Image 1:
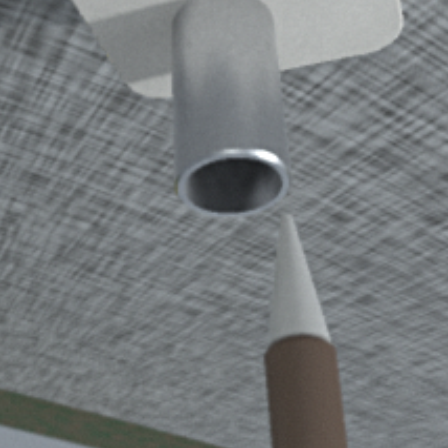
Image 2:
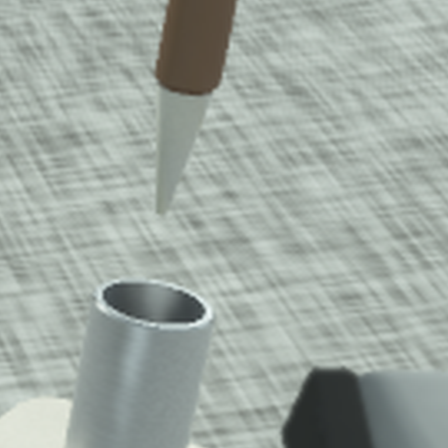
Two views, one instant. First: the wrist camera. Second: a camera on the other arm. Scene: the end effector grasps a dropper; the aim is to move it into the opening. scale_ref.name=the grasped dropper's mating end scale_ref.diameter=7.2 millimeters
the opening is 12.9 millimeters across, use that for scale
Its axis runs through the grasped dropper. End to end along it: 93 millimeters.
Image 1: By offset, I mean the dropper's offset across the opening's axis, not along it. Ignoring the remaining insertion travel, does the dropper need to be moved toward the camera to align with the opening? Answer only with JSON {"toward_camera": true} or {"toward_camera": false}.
{"toward_camera": false}
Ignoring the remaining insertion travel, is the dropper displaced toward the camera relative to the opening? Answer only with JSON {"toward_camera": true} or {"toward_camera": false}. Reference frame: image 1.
{"toward_camera": true}
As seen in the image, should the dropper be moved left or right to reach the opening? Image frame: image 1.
Left
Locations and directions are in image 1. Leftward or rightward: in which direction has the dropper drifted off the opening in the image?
Rightward
